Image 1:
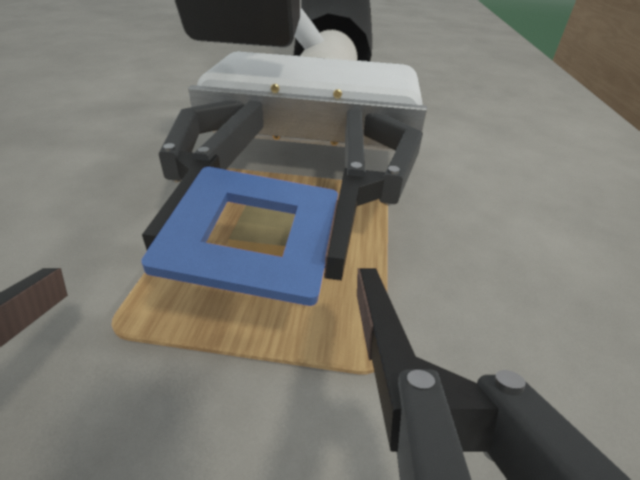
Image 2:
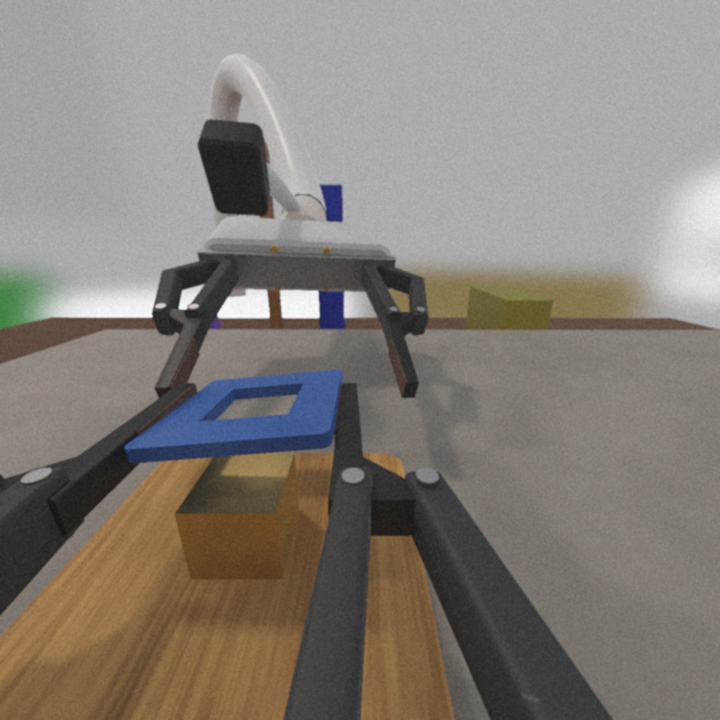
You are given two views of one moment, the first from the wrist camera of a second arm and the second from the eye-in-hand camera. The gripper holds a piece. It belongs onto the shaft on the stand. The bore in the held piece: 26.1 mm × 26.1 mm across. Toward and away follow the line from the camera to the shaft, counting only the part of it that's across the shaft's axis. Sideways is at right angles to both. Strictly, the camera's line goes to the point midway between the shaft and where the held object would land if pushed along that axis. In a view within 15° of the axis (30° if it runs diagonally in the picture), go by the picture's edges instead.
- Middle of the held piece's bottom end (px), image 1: (252, 231)
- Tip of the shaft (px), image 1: (268, 223)
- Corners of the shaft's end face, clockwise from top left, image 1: (247, 203), (304, 209), (293, 247), (228, 239)
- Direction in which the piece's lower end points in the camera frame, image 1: [-0.12, 0.71, 0.69]
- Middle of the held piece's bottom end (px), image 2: (259, 412)
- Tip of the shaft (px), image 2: (242, 479)
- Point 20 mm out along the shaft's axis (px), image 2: (232, 417)
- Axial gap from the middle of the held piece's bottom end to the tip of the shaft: 10.7 mm
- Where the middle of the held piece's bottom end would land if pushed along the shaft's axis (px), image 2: (262, 439)
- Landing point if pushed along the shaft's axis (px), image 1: (254, 255)

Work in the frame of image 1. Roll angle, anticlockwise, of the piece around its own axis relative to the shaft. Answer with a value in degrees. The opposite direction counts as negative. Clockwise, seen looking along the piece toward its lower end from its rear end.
0

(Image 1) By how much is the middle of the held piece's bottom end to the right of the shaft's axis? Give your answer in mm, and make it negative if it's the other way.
-6.0

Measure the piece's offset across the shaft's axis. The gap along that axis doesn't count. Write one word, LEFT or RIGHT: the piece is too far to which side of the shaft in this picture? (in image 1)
LEFT

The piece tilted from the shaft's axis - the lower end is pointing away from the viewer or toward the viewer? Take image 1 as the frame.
Away

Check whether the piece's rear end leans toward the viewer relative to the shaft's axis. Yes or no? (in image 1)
Yes

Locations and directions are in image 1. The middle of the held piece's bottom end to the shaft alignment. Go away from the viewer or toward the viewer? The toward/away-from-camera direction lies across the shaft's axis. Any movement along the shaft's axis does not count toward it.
Away

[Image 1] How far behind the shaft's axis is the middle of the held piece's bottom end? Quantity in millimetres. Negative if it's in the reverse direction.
-18.5

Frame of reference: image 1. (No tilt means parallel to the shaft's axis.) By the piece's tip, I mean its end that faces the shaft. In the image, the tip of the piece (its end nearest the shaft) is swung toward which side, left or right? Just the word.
left

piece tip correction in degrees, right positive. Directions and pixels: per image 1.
4

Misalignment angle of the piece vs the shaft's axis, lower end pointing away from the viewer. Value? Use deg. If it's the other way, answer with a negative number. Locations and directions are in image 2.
-6

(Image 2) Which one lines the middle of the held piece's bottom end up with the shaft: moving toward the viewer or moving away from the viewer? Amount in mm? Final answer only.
Toward, 17.9 mm
